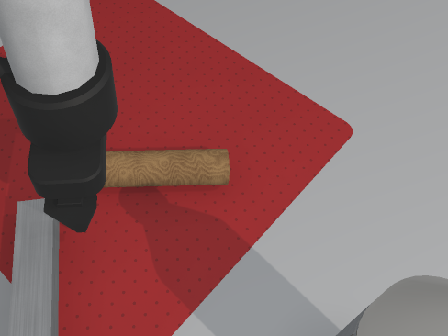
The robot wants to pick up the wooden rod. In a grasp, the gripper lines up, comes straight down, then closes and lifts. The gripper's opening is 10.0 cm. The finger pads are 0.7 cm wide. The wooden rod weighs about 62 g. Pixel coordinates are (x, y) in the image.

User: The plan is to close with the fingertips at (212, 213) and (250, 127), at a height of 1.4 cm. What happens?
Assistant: A finger catches its edge, and pushes it aside.
